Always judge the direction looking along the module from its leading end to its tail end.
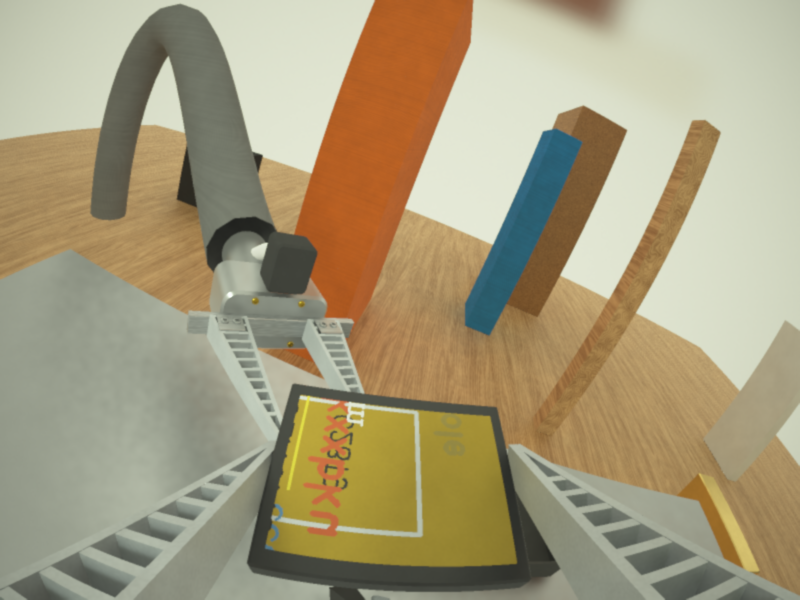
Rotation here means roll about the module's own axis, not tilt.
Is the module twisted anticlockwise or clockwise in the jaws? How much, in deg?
8° anticlockwise
